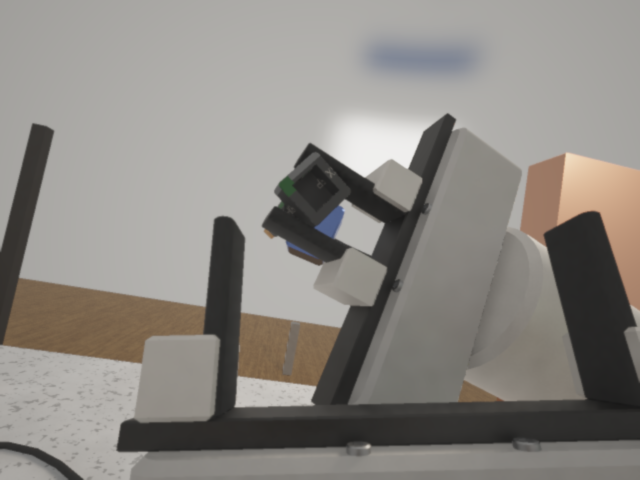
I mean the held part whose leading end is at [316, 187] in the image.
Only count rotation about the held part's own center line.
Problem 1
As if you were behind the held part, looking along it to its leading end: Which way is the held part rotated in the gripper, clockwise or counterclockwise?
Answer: Counterclockwise

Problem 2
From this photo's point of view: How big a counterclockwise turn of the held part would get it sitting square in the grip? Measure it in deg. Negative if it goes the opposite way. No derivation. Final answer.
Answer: 18.3

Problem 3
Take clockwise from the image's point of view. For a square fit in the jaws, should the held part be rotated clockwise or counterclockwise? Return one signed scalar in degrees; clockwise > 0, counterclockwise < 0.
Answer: -18.3

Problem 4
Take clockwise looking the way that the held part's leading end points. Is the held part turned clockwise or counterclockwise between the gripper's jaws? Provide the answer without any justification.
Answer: Counterclockwise
